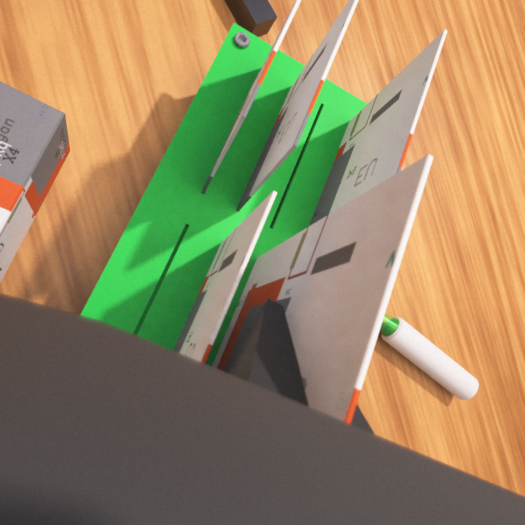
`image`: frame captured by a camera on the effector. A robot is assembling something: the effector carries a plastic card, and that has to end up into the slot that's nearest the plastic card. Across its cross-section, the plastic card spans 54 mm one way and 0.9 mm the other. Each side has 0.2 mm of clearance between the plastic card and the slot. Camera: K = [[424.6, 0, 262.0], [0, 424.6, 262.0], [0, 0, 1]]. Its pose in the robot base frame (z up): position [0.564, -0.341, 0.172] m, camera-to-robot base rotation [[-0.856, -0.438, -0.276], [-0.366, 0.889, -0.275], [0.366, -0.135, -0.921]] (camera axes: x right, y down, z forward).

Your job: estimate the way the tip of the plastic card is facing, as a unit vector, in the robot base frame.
[-0.07, 0.00, -1.00]

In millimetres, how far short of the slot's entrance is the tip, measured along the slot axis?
Can't tell exactly from nearly end-on: roughly 0 to 13 mm. A side view would help.

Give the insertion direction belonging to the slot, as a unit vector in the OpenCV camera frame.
[-0.30, 0.17, 0.94]

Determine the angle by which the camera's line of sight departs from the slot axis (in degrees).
13

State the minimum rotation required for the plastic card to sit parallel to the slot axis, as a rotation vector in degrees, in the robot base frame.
[0, 0, 0]

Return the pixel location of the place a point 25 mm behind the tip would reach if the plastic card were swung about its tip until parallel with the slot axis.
[247, 333]

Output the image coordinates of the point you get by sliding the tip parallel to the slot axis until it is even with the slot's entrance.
[226, 334]

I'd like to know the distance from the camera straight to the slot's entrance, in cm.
13.7 cm

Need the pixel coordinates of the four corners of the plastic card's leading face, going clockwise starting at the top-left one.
[255, 261], [257, 262], [194, 414], [192, 413]

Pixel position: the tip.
[226, 334]

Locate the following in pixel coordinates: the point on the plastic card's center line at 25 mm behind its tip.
[247, 333]

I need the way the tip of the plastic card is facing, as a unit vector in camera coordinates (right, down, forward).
[-0.30, 0.17, 0.94]

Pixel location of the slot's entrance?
[226, 334]

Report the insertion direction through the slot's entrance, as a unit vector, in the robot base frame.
[-0.07, 0.00, -1.00]
